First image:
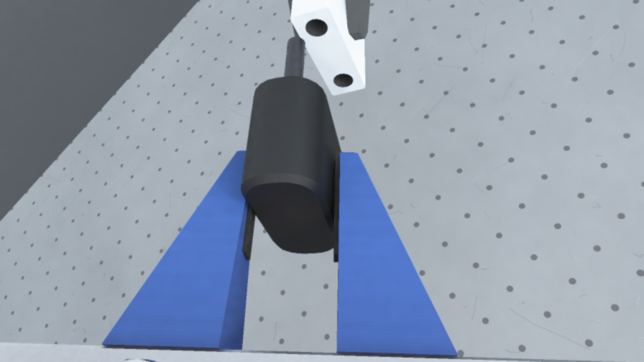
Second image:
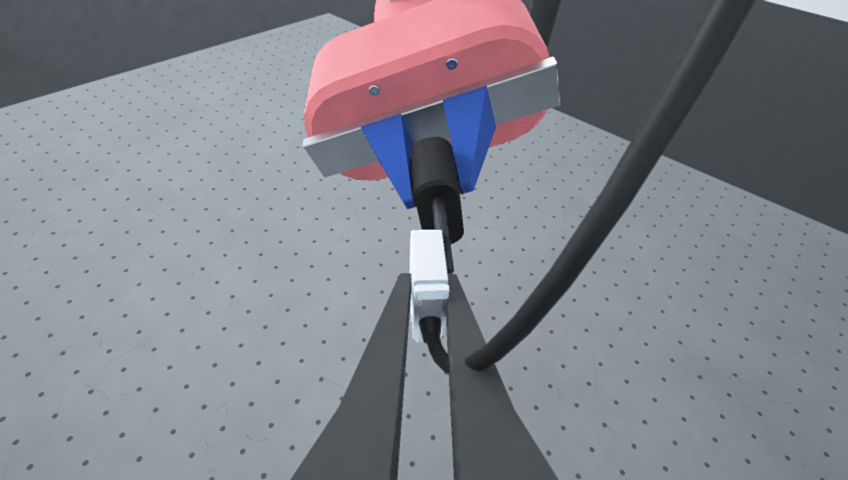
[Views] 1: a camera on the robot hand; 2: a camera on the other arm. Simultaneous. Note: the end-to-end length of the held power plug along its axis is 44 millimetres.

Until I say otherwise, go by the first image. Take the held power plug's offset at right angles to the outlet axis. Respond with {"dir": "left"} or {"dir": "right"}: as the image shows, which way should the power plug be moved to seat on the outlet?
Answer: {"dir": "right"}
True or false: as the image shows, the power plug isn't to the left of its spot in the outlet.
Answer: False
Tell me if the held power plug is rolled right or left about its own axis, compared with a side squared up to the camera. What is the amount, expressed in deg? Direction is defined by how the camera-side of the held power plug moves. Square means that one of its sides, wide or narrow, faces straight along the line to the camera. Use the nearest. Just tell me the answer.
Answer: 15.3° left
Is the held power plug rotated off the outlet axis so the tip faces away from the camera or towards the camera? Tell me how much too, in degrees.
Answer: 0.1° away
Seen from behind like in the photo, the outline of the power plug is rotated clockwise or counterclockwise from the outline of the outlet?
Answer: clockwise
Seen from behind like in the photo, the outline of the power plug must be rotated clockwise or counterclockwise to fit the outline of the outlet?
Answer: counterclockwise
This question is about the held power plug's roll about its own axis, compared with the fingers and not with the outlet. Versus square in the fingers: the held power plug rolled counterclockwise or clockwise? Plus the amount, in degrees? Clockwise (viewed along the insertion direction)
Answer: 9.9° counterclockwise
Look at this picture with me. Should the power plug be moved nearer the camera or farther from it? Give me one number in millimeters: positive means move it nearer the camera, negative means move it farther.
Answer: +3.9 mm
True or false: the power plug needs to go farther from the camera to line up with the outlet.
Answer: False
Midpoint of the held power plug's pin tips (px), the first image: (305, 70)
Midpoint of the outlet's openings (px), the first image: (330, 55)
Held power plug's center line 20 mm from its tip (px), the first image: (300, 132)
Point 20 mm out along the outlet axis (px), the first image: (328, 118)
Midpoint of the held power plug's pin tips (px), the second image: (445, 256)
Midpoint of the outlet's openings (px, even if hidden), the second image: (424, 258)
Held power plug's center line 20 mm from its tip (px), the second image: (440, 213)
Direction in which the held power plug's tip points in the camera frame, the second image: [0.07, 0.77, -0.64]
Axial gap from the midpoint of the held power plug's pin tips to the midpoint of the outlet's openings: 1.5 mm
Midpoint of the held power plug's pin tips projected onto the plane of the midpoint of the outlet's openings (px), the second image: (446, 259)
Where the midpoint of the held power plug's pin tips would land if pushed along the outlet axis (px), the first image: (305, 65)
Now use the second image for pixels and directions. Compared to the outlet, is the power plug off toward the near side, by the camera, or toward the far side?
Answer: Toward the far side, 2.0 mm.
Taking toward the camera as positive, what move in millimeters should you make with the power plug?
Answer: 2.0 mm
